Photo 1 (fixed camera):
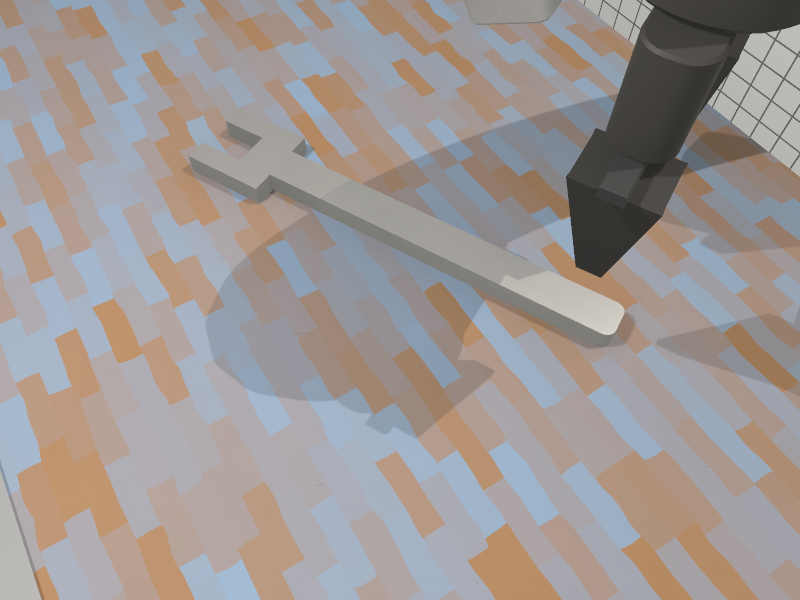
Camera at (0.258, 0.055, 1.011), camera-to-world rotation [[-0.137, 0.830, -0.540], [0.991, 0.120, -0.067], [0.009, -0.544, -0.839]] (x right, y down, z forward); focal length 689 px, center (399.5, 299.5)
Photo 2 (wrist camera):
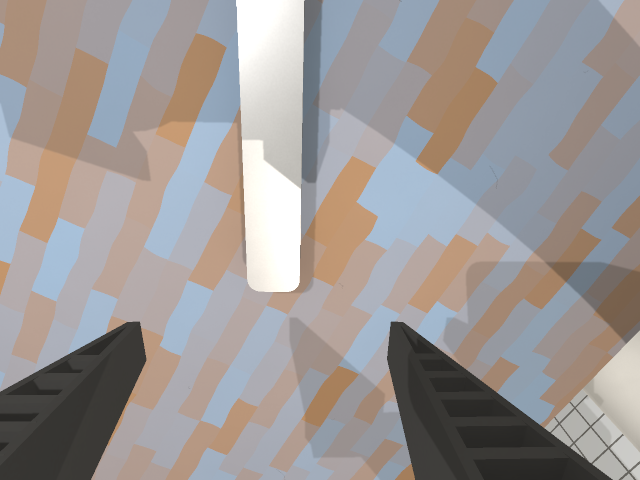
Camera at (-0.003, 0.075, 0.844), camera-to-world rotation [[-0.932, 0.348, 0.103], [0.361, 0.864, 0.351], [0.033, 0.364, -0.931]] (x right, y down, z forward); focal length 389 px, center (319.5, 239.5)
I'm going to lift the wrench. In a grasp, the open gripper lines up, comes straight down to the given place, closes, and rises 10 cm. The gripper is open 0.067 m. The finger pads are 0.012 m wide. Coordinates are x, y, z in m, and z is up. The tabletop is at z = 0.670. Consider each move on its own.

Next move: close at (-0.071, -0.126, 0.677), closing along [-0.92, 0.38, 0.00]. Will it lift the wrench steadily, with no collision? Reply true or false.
false

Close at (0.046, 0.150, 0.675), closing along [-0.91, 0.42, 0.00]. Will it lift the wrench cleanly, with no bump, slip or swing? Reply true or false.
false

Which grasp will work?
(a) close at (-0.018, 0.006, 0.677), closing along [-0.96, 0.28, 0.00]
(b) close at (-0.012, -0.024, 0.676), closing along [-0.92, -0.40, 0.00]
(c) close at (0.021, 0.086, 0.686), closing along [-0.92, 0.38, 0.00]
(a)

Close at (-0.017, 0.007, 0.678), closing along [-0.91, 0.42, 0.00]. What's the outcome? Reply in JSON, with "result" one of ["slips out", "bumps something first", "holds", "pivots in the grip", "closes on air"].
{"result": "holds"}

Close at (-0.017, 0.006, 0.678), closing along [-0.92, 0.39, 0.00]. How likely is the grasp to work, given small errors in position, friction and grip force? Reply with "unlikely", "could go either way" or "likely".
likely

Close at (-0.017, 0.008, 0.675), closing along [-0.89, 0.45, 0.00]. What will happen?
It's held firmly, and lifts cleanly.

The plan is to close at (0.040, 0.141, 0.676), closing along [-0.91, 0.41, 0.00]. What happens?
It swings in the fingers, since they grip too far from its center of mass.

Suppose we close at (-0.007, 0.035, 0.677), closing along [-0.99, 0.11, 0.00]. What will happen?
It swings in the fingers, since they grip too far from its center of mass.
